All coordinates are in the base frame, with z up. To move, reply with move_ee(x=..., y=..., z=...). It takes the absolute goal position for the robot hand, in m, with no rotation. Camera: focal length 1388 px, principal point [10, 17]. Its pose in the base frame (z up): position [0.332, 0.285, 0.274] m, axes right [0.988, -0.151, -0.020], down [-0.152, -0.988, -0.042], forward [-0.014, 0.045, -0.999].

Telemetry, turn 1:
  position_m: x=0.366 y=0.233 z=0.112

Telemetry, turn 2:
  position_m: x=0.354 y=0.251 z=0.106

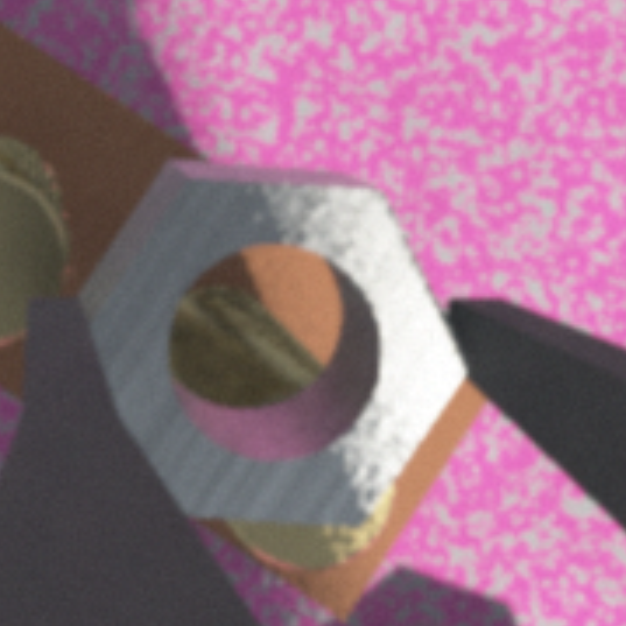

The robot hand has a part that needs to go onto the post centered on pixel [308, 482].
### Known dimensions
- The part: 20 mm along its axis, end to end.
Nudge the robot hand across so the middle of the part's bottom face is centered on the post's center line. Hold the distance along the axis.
move_ee(x=0.359, y=0.228, z=0.106)

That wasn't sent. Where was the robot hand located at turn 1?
x=0.366 y=0.233 z=0.112

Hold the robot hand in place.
move_ee(x=0.354, y=0.251, z=0.106)
